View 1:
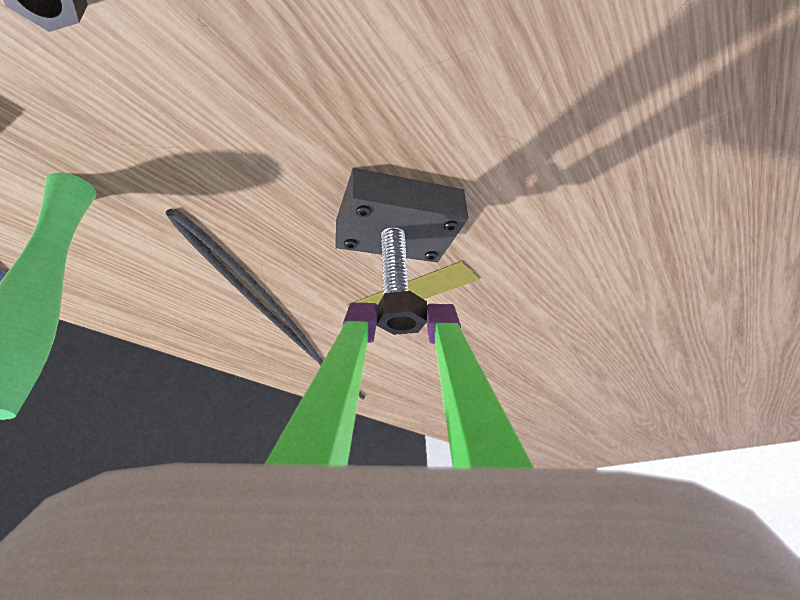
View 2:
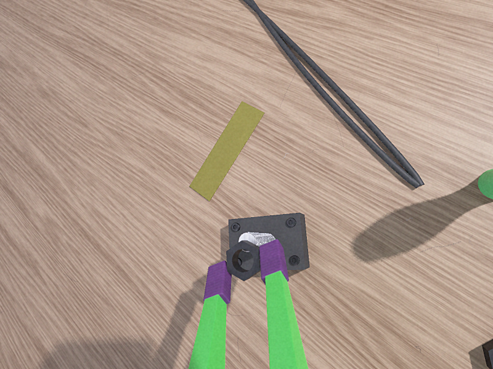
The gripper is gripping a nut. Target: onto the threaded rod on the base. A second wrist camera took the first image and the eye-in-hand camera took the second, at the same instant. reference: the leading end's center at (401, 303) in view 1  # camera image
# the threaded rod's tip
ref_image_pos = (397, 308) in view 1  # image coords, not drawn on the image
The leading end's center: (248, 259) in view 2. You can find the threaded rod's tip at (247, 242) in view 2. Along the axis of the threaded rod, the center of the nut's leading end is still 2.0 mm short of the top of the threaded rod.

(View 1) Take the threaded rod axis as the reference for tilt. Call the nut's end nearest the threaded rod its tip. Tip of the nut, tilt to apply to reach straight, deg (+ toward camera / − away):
2°
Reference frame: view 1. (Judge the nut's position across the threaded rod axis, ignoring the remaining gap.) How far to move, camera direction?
8.1 mm away from the camera.
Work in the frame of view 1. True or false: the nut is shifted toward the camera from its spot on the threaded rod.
True
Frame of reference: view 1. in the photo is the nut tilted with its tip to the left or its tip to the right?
right
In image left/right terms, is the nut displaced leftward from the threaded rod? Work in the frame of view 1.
No
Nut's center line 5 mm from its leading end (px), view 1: (401, 315)
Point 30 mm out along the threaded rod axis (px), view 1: (401, 384)
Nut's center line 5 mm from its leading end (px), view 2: (245, 259)
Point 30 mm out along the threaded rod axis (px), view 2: (219, 242)
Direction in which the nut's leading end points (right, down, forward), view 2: [0.30, 0.17, 0.94]
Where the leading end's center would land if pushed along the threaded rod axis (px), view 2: (249, 258)
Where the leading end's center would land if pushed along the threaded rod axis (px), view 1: (401, 298)
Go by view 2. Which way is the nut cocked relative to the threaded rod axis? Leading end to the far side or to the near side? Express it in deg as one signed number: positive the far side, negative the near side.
4
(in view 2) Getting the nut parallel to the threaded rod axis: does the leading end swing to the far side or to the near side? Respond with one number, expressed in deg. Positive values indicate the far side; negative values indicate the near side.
-4
